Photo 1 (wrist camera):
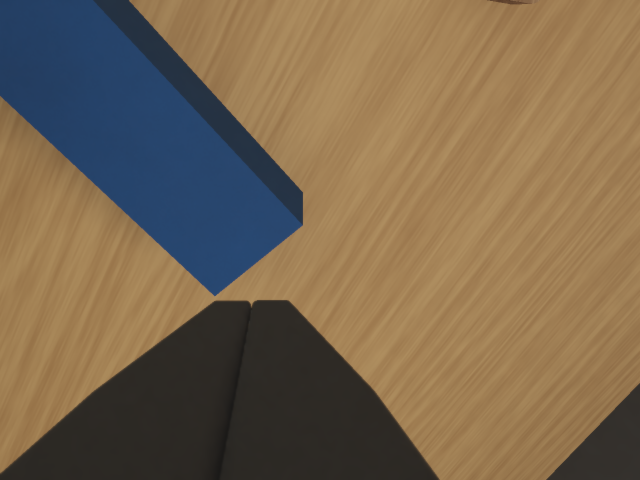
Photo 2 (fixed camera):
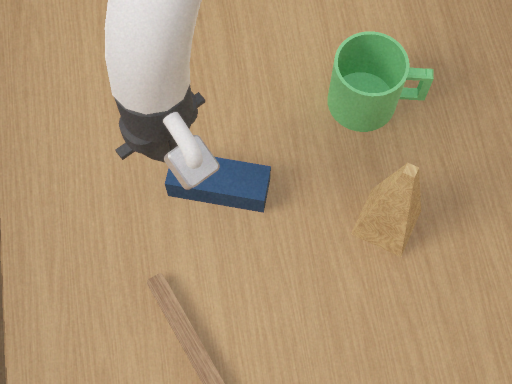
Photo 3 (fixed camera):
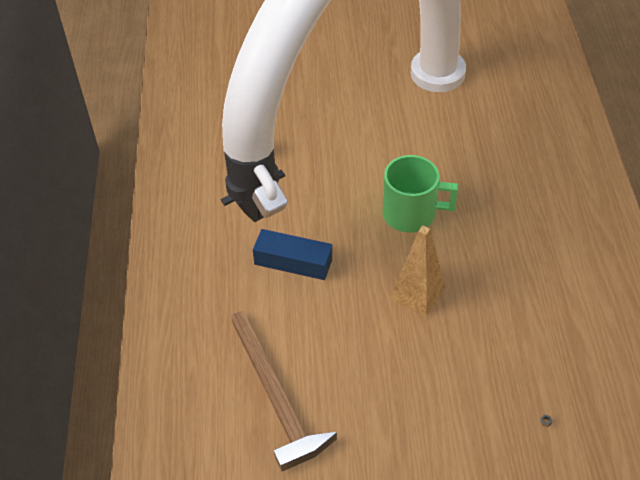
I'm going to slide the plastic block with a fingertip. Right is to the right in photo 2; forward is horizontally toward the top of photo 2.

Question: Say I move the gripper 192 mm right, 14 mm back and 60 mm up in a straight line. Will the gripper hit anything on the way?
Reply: No.
